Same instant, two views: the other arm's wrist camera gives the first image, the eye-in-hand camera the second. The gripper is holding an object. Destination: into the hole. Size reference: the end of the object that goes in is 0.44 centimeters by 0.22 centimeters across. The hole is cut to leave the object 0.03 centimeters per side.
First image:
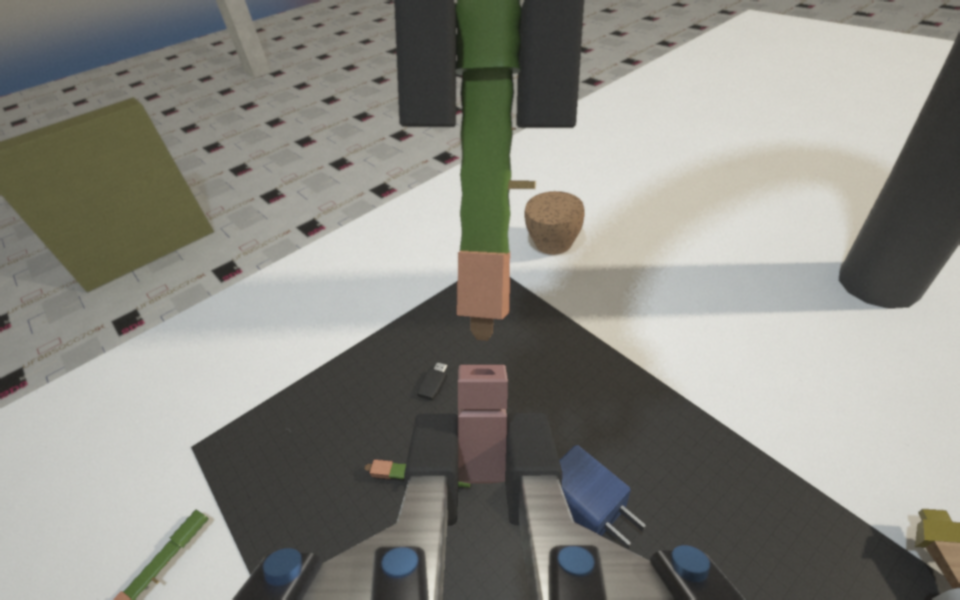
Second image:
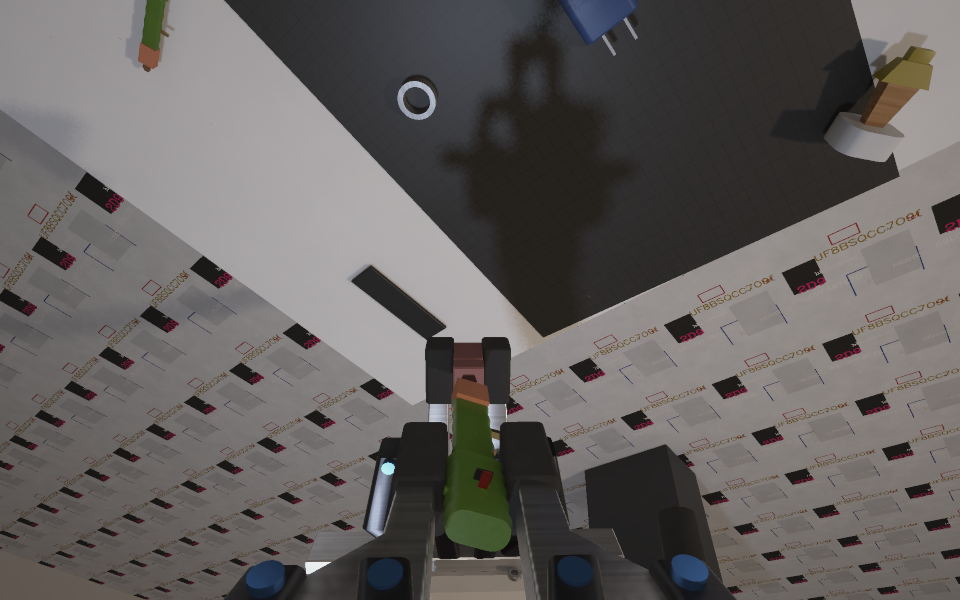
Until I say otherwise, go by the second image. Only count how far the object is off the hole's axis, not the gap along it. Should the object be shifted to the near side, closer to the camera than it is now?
No
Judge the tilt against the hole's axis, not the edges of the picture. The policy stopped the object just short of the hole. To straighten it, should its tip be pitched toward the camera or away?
Its tip should be pitched toward the camera.
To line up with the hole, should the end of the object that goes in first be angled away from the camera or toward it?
toward
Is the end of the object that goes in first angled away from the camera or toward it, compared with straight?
away
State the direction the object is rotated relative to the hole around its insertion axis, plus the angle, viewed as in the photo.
clockwise, 18°
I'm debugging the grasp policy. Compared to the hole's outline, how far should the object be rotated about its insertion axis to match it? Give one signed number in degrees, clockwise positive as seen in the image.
-18°
